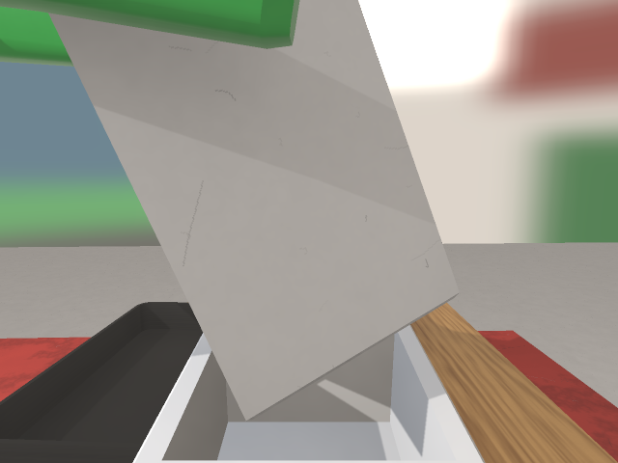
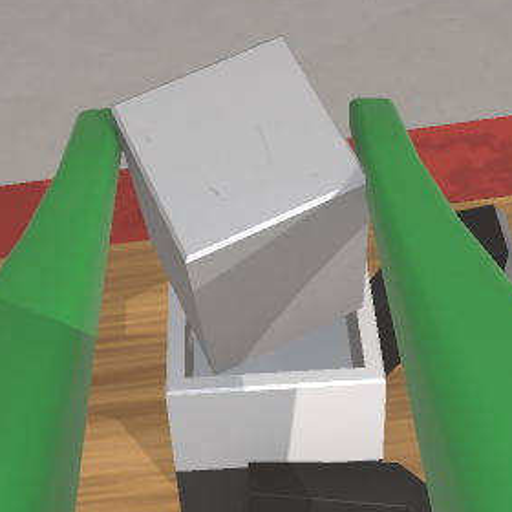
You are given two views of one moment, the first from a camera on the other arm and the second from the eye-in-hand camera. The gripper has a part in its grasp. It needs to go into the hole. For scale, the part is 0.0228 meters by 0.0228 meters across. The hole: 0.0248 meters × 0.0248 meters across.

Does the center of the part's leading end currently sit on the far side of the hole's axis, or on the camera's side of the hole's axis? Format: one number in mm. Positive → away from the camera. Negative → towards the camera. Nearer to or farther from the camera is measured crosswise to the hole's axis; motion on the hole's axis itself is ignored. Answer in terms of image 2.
1
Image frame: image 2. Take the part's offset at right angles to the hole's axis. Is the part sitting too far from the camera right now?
Yes
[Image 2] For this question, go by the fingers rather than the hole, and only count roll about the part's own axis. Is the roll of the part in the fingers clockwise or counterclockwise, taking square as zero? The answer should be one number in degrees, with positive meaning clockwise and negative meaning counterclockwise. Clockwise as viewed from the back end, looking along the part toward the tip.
-22.6
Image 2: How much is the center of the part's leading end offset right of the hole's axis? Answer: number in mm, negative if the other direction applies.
-2
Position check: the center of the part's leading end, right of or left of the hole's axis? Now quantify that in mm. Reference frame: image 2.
Left, 2 mm
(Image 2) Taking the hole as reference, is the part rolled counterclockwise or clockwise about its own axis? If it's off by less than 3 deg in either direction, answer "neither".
Counterclockwise
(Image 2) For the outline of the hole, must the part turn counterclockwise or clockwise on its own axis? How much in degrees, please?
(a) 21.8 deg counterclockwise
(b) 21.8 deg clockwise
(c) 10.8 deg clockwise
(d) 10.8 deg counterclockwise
b
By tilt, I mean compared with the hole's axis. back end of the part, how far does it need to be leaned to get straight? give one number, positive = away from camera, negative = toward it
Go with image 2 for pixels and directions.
+21.9°
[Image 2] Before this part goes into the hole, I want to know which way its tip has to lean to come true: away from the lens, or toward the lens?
Toward the lens
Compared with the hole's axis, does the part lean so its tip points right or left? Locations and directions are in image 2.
Right
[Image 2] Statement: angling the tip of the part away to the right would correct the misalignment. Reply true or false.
false
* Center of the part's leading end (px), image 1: [318, 322]
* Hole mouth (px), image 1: [308, 375]
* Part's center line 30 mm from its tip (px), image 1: [210, 67]
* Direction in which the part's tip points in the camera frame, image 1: [0.37, 0.91, 0.18]
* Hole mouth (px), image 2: [270, 307]
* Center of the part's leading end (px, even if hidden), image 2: [255, 275]
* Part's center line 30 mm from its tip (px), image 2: [241, 172]
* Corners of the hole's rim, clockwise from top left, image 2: [186, 254], [347, 245], [365, 367], [184, 377]
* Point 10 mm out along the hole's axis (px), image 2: [268, 257]
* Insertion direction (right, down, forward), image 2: [0.03, 0.78, 0.62]
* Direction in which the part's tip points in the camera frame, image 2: [0.05, 0.50, 0.87]
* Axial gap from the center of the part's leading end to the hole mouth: 6 mm
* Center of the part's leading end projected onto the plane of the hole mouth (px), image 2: [256, 303]
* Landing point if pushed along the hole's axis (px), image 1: [318, 366]
